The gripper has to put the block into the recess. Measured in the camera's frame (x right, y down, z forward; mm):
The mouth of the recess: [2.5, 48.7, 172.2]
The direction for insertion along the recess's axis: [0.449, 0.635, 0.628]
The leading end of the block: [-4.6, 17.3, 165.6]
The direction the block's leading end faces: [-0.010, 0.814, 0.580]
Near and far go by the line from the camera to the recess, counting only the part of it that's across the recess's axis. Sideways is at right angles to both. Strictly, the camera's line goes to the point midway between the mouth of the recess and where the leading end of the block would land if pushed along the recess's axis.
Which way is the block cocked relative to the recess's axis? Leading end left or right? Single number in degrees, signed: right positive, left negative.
-28
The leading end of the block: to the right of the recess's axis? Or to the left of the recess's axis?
Right
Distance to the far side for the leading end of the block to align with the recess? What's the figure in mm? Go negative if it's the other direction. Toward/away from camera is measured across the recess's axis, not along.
-11.3
